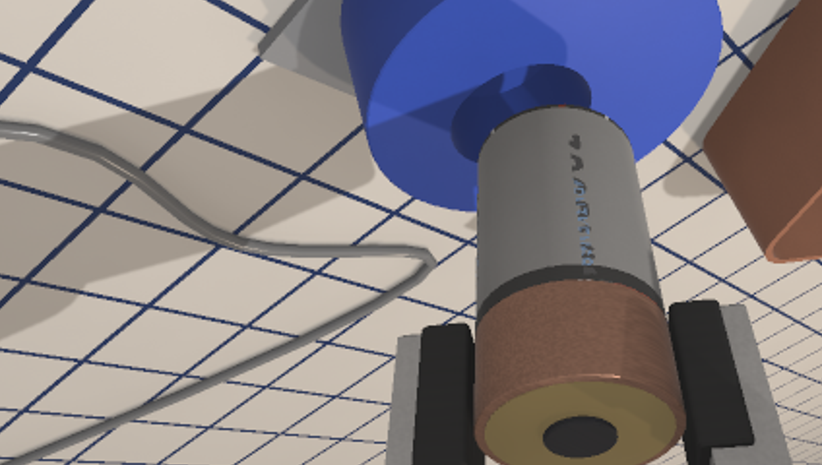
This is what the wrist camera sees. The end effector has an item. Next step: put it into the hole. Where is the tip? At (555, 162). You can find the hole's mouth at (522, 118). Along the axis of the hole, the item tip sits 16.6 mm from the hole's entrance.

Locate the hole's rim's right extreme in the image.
(590, 89)
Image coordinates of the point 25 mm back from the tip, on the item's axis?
(563, 253)
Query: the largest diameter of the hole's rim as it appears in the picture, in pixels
148 px
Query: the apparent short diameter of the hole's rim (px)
91 px
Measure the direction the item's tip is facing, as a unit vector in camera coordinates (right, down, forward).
[-0.02, -0.68, 0.74]
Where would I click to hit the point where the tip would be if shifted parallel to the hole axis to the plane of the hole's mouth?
(531, 106)
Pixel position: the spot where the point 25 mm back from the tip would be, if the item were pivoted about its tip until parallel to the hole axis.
(597, 260)
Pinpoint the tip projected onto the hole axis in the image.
(545, 174)
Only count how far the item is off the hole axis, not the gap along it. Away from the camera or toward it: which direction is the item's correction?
Away from the camera.
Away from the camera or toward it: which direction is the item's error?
Toward the camera.
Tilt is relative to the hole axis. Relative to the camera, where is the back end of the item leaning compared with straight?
Toward the camera
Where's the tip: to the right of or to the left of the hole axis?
Right
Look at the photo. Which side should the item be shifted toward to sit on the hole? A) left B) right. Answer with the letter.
A
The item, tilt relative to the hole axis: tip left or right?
Right
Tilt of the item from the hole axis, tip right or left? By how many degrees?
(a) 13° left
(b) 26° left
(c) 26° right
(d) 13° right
d
